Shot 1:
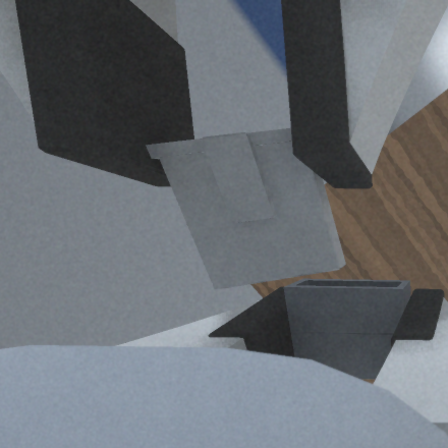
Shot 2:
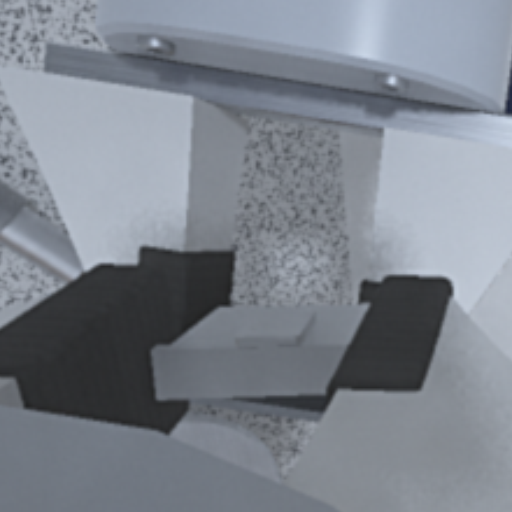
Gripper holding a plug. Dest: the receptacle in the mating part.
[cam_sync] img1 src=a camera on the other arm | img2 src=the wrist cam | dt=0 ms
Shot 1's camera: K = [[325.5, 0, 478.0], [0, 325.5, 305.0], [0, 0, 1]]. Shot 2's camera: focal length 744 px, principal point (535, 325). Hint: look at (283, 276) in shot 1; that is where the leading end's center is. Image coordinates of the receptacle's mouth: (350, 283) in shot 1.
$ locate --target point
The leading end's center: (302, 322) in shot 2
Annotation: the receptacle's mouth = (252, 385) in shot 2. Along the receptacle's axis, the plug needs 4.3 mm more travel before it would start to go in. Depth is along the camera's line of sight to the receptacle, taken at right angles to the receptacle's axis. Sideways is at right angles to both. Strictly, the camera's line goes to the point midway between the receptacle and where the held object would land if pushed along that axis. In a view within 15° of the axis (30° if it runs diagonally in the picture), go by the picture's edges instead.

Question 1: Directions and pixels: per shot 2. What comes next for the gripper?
Swing the plug's rear end 9 degrees left, pivoting on its leading end. Roll it 8 degrees clockwise, as seen from its rear end. Move the plug 10 mm left and 11 mm toward the bottom of the picture. Then push it straight in.

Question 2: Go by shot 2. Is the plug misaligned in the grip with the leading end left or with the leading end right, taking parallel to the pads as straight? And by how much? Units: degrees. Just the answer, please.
Left, 8 degrees
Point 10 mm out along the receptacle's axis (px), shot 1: (346, 242)
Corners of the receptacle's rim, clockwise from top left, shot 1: (294, 285), (306, 280), (402, 281), (397, 287)
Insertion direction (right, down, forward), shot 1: [-0.02, 0.96, 0.29]
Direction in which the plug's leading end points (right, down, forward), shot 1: [0.14, 0.94, 0.33]
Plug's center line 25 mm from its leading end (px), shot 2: (270, 370)
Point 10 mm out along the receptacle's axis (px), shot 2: (226, 407)
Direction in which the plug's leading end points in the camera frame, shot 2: [-0.15, -0.23, 0.96]
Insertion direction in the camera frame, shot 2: [0.01, -0.24, 0.97]
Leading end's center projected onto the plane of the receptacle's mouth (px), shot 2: (311, 316)
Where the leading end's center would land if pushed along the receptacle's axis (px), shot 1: (287, 297)

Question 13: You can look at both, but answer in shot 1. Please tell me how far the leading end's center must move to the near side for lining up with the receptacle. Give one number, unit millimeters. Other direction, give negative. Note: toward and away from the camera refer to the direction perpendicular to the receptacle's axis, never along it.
-8

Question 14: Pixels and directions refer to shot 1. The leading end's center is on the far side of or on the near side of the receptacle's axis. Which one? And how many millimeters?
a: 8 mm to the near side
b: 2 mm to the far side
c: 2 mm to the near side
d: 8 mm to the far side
a

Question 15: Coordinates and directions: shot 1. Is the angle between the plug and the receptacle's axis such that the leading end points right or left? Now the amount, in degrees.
Right, 9 degrees

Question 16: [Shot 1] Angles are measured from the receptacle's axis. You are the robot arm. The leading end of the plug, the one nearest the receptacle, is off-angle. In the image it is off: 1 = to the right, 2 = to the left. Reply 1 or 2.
1
